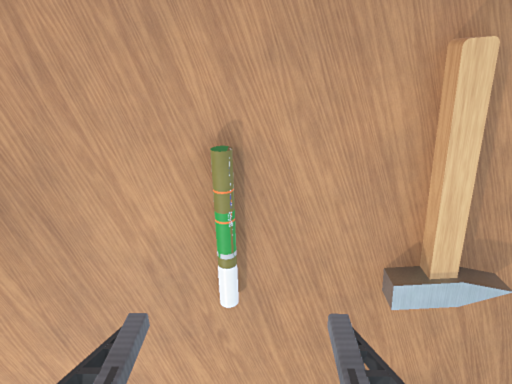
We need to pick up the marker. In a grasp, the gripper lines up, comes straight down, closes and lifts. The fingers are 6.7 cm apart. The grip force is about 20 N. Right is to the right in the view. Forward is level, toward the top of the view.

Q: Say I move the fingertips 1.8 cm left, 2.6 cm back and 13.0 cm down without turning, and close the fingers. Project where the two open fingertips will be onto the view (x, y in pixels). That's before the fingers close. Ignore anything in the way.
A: (182, 218) and (270, 218)

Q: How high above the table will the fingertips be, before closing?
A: 1.9 cm

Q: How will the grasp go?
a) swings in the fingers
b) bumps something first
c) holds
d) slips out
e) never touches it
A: e

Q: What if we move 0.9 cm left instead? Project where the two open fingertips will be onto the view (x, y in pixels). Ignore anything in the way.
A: (126, 319) and (304, 319)
